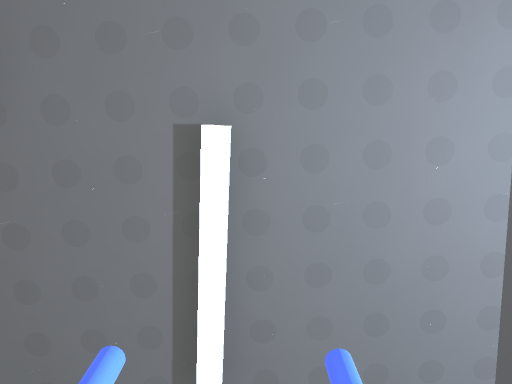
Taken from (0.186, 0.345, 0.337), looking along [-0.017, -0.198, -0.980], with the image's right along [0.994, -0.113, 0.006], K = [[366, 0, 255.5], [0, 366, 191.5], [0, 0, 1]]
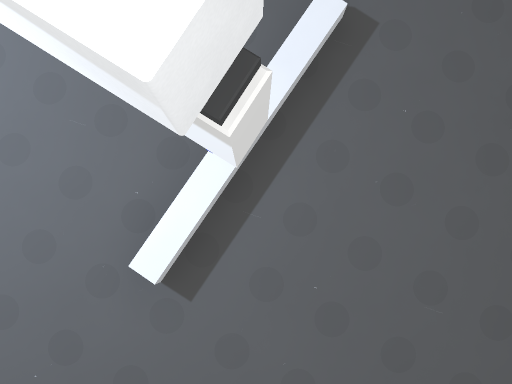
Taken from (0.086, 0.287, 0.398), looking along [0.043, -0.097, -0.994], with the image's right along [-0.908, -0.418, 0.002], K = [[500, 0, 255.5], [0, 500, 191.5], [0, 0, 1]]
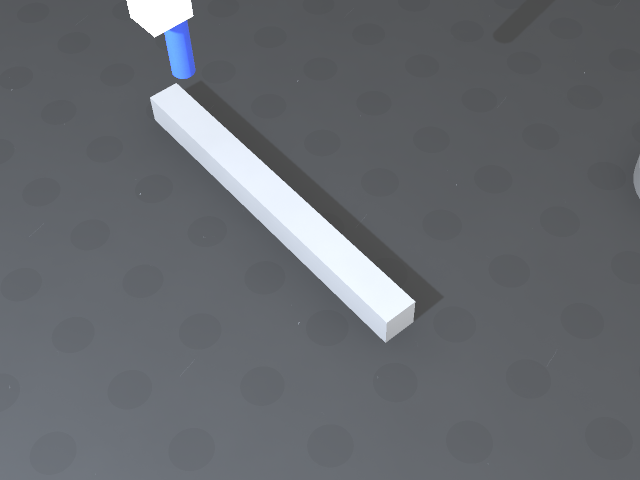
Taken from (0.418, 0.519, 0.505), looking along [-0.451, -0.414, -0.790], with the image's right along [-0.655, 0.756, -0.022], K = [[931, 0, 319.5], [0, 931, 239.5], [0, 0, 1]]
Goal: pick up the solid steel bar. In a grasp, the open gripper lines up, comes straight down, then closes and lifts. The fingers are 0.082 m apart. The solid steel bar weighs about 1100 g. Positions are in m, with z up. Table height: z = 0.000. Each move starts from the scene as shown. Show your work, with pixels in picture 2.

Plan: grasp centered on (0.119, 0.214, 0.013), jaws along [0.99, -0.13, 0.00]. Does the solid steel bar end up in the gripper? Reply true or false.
Open fingertips: (211, 115) and (300, 170)
Their height above the table: 0.013 m
Way in: clear.
The fingers overlap it by 0.010 m from their tips.
Width at the pads: 0.023 m
Once gripped, the pads press on it head-on.
Weight: about 1100 g
Center of mass: (241, 134), 0.000 m horizontally from the middle of where it's gripped
The pads can hold that.
Answer: true

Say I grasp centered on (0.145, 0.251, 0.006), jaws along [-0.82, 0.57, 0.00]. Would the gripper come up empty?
Open fingertips: (180, 128) and (232, 217)
Their height above the table: 0.006 m
Way in: clear.
The fingers overlap it by 0.017 m from their tips.
They meet a corner or a slope.
That's too steep for friction to hold.
Answer: Yes.

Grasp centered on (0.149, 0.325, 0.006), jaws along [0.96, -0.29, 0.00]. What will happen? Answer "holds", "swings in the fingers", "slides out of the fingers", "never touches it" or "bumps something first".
Open fingertips: (121, 221) and (199, 292)
Their height above the table: 0.006 m
Way in: clear.
The fingers overlap it by 0.017 m from their tips.
Width at the pads: 0.024 m
Once gripped, the pads press on it about 10° from head-on.
Weight: about 1100 g
Center of mass: (241, 134), 0.114 m horizontally from the middle of where it's gripped
That's more twist than the pads can resist.
Answer: swings in the fingers

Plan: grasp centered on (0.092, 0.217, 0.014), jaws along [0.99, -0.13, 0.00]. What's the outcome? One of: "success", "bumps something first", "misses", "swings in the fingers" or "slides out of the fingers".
Open fingertips: (241, 132) and (330, 188)
Their height above the table: 0.014 m
Way in: a finger hits the solid steel bar at (241, 127).
Answer: bumps something first

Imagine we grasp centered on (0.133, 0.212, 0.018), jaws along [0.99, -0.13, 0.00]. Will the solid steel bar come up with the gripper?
Open fingertips: (196, 104) and (285, 160)
Their height above the table: 0.018 m
Way in: clear.
The fingers overlap it by 0.005 m from their tips.
Width at the pads: 0.023 m
Once gripped, the pads press on it head-on.
Weight: about 1100 g
Center of mass: (241, 134), 0.000 m horizontally from the middle of where it's gripped
The pads can hold that.
Answer: Yes

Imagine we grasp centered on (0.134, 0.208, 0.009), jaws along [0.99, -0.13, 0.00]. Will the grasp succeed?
Open fingertips: (198, 103) and (285, 157)
Their height above the table: 0.009 m
Way in: clear.
The fingers overlap it by 0.015 m from their tips.
Width at the pads: 0.023 m
Once gripped, the pads press on it head-on.
Weight: about 1100 g
Center of mass: (241, 134), 0.004 m horizontally from the middle of where it's gripped
The pads can hold that.
Answer: Yes
